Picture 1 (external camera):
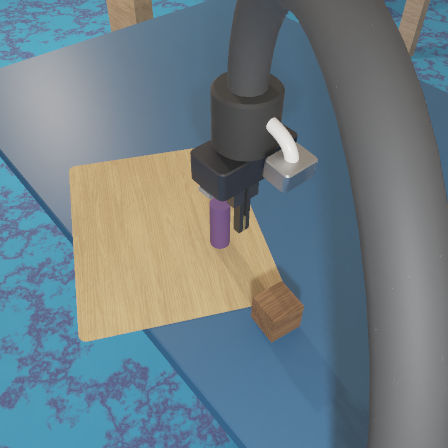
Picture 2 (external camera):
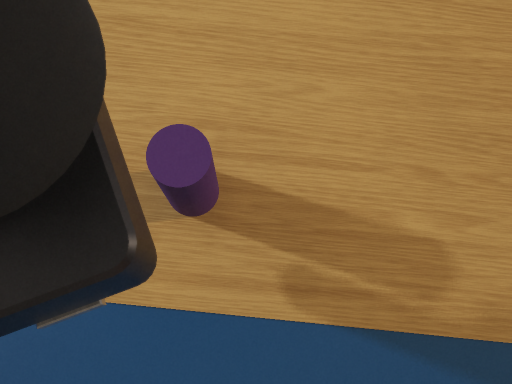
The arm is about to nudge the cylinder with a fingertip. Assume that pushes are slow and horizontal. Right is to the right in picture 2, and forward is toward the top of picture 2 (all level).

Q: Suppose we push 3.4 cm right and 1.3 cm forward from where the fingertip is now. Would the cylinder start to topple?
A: Yes.
